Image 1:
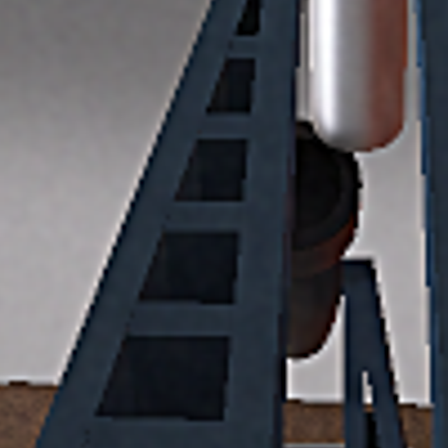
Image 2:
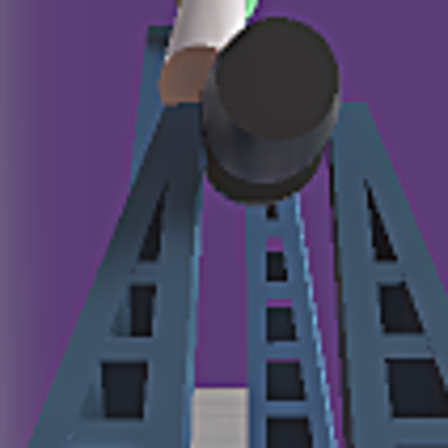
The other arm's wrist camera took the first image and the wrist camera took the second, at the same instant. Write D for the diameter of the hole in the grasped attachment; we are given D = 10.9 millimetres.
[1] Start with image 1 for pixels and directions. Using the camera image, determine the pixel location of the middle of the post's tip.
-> [358, 117]
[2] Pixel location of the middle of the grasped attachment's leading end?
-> [291, 182]
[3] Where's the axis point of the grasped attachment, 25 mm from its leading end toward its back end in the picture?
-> [293, 247]
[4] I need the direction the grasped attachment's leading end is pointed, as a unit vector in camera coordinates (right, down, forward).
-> [0.03, -0.51, -0.86]
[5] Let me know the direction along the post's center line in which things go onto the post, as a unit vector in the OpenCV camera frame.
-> [0.00, -0.78, -0.63]
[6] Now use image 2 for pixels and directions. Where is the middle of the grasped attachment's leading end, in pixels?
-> [258, 145]
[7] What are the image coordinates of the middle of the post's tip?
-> [199, 85]
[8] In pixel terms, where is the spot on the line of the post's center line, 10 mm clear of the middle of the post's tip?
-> [196, 106]
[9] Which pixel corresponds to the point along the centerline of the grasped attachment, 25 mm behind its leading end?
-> [263, 126]
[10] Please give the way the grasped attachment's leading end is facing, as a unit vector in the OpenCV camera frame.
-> [-0.03, 0.13, 0.99]
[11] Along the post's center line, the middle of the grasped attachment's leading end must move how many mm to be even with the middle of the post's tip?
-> 3.1 mm
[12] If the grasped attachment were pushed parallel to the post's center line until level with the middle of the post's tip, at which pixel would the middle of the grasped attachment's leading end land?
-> [258, 138]
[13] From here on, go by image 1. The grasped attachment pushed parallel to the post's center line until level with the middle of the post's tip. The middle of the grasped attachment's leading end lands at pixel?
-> [290, 164]
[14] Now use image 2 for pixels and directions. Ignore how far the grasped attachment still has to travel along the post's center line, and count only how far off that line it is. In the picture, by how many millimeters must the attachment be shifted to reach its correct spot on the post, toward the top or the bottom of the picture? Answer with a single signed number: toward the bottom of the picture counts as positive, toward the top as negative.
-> -6.6 mm
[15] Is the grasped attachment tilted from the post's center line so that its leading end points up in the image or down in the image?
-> Down
